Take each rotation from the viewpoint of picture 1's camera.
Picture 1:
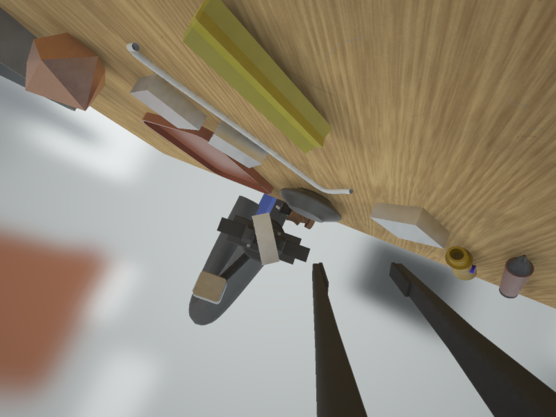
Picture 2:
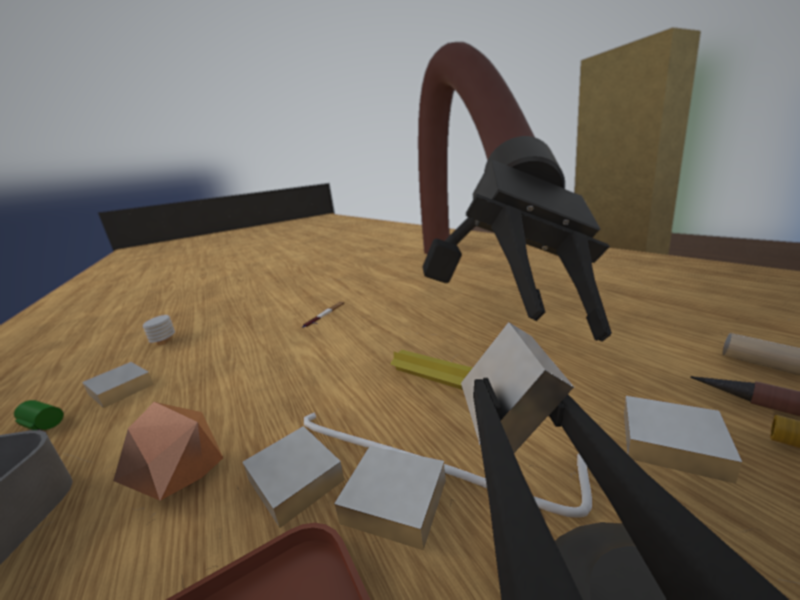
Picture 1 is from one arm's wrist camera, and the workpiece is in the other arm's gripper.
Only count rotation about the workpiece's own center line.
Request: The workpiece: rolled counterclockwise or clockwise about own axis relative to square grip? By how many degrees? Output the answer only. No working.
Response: 32° counterclockwise
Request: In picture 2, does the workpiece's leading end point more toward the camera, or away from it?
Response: Away
